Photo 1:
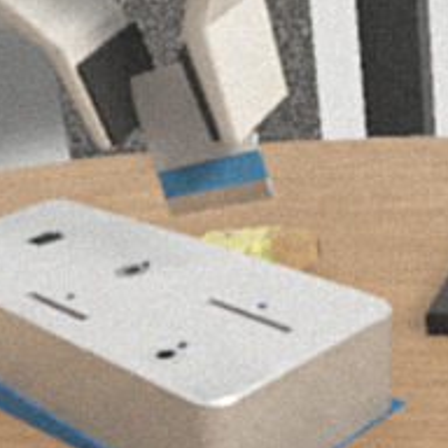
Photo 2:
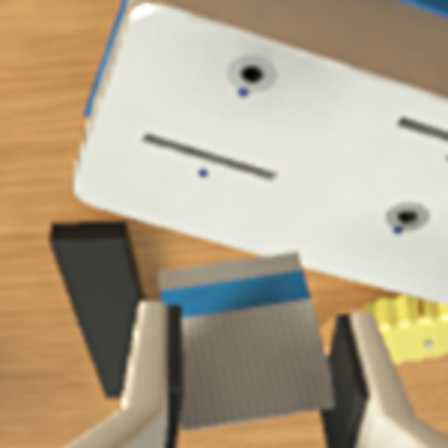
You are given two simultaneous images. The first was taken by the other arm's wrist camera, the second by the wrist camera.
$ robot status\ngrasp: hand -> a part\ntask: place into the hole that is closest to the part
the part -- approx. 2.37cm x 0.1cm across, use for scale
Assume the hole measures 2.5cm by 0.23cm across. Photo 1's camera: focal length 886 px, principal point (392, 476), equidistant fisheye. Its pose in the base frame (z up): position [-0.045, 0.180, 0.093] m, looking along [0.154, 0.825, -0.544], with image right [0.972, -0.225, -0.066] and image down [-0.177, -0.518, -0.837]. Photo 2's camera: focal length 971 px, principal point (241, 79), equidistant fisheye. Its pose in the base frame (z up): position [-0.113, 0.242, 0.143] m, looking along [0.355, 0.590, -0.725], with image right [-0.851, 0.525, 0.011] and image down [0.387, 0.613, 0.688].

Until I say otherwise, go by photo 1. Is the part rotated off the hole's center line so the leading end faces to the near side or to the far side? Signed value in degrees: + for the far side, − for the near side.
-6

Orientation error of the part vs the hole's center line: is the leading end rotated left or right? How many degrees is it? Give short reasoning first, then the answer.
Leading end at (221, 206)
30 mm back along its center line: (176, 64)
If it were straight, that would be at (211, 58)
The difference has a component of 35.8 px left
At about 5.32 px/mm, that's 35.8 / 5.32 = 6.7 mm
Its back end leans asin(6.7 / 30) = 13° that way, so its leading end points right
Answer: right, 13°

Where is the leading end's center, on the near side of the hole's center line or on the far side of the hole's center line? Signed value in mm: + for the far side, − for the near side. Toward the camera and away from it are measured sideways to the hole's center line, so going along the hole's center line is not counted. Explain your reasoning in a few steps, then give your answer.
Photo 1: leading end at (221, 206), hole at (247, 313)
Photo 2: leading end at (228, 263), hole at (210, 158)
Let g be the gap along the axis, d the offset away from photo 1's camera, and s the offset to the right in photo 1
s ≈ -3.7 mm
In photo 1 it looks 21.8 mm out along the axis: 0.9 g + 0.43 d = 21.8
In photo 2 it looks 5.4 mm across the axis (right is positive): 0.59 d - 0.81 s = 5.4
Solving: g = 22.3 mm, d = 4.1 mm
Answer: 4.1

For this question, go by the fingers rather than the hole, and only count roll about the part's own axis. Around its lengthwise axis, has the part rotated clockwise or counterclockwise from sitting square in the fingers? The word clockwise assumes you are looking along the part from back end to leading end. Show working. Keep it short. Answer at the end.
Across its leading end, its midline runs from (172, 216) to (273, 197)
Square in the fingers, that would run from (177, 213) to (268, 200)
So it's rolled about 9° counterclockwise
Answer: counterclockwise

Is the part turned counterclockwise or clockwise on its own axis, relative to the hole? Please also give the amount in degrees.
counterclockwise, 21°

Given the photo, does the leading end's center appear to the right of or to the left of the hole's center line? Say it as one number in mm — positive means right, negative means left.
-3.7
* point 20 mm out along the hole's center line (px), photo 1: (241, 222)
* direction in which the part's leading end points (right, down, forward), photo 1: [0.23, 0.82, 0.53]
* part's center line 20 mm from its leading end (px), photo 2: (249, 363)
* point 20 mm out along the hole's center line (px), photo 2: (198, 244)
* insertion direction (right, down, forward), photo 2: [0.08, -0.66, 0.74]
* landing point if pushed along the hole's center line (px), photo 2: (239, 166)
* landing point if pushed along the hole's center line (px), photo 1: (229, 306)

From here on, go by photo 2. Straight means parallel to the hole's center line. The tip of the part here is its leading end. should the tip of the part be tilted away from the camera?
no

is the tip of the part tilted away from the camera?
yes
